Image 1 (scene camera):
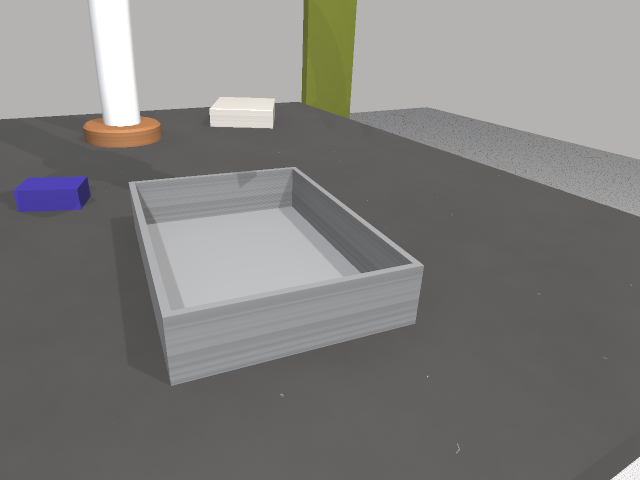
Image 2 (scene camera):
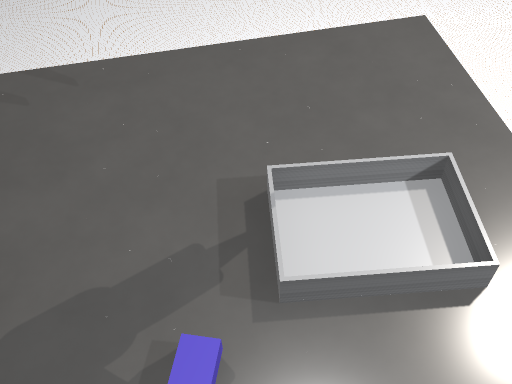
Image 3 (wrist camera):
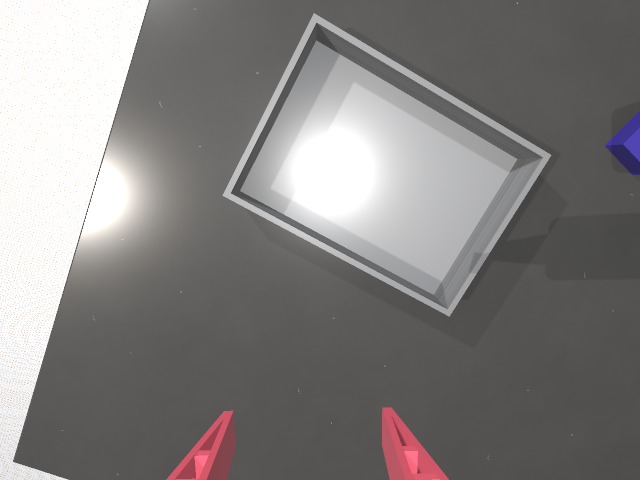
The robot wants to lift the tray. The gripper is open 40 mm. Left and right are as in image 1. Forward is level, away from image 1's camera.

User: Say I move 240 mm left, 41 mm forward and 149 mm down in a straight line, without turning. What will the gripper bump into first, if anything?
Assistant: Nothing
